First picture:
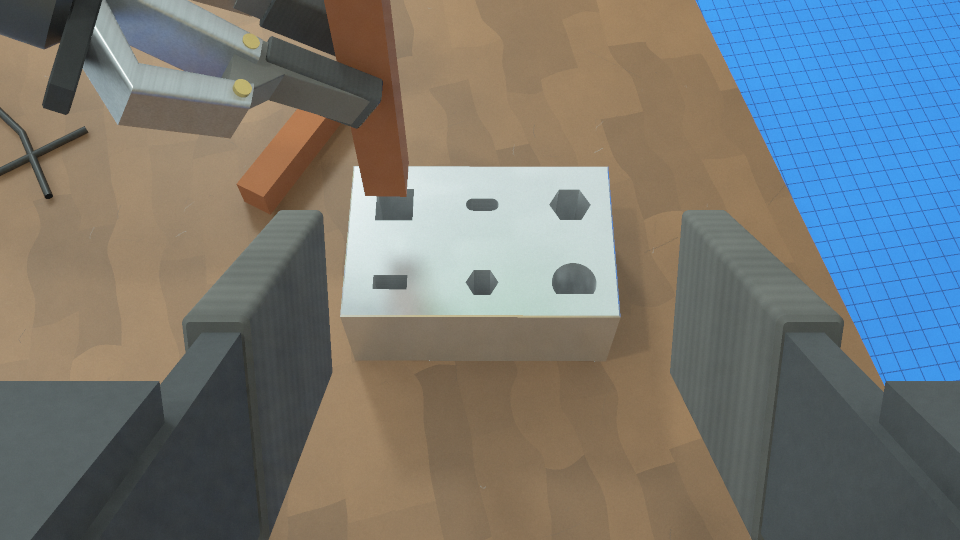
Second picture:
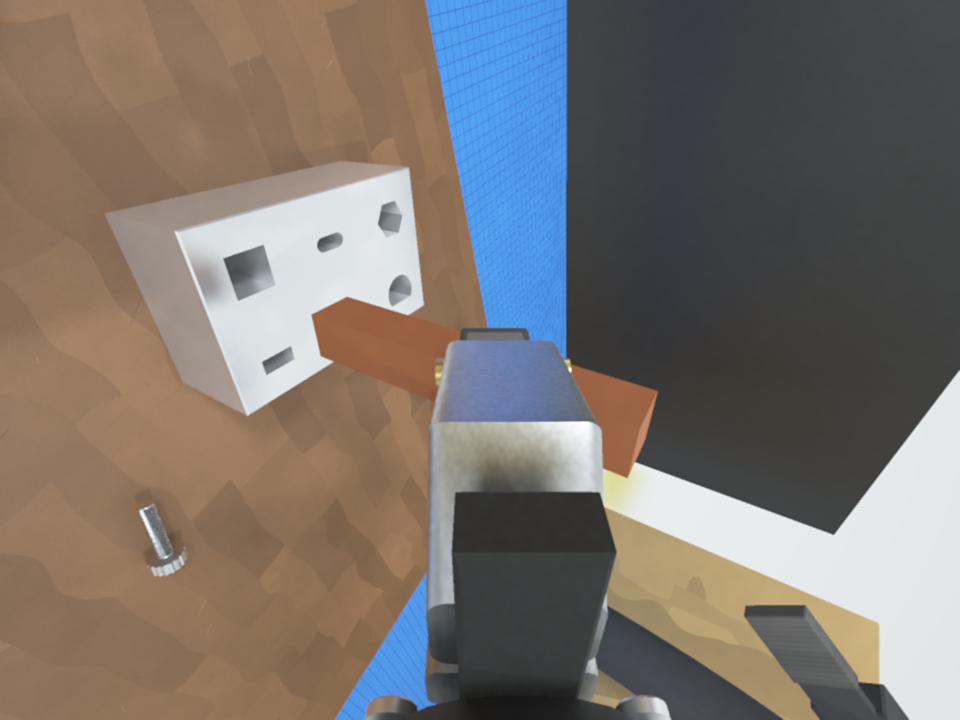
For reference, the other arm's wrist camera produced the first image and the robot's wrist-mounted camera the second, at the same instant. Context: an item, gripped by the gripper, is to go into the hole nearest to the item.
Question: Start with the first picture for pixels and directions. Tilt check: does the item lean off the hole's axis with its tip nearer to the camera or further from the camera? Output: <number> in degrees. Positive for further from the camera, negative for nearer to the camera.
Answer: 1.7

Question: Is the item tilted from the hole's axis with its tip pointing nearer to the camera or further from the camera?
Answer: further

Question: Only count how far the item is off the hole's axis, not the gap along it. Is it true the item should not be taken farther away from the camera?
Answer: No

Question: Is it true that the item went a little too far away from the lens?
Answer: No

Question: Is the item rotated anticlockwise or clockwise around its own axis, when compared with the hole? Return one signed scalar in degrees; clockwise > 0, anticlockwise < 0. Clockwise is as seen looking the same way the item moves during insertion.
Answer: 0.8

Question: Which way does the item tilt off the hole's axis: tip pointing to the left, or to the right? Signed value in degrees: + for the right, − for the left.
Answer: -0.4
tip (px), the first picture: (387, 178)
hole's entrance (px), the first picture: (394, 204)
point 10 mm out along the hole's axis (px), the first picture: (392, 190)
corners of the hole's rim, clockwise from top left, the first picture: (377, 188), (414, 188), (412, 220), (374, 220)
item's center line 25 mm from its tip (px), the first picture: (380, 138)
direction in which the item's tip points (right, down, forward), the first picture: [-0.01, 0.45, 0.89]
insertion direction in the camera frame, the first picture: [0.00, 0.47, 0.88]
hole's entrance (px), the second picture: (250, 272)
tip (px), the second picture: (333, 326)
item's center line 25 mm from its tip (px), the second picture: (394, 347)
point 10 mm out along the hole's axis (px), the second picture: (269, 278)
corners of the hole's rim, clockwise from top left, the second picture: (222, 258), (263, 244), (275, 285), (237, 301)
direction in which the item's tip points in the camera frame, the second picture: [-0.85, -0.28, 0.44]
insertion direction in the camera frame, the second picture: [-0.85, -0.26, 0.46]
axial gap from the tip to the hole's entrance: 35 mm
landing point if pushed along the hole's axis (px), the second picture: (263, 303)
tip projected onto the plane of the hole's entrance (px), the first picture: (396, 229)
